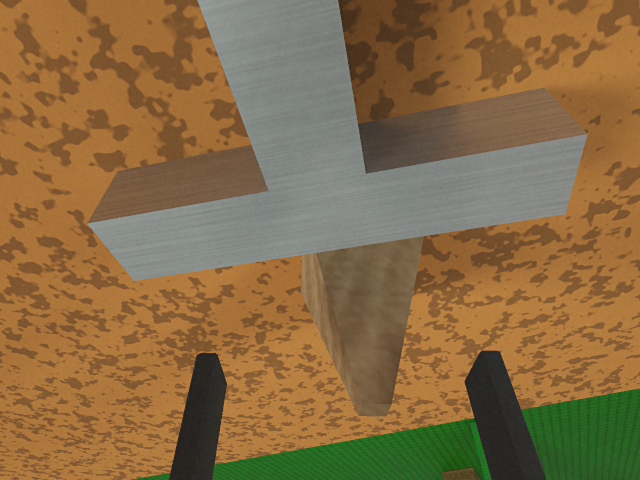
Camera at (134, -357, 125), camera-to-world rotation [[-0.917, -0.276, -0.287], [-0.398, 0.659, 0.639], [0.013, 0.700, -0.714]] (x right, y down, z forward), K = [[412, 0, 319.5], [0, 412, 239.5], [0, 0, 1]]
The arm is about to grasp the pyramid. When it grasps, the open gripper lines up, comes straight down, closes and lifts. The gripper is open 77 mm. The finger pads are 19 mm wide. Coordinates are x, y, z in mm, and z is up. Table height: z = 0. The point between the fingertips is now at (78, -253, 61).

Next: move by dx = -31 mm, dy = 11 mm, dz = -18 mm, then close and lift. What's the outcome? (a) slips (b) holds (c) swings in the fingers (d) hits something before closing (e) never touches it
b
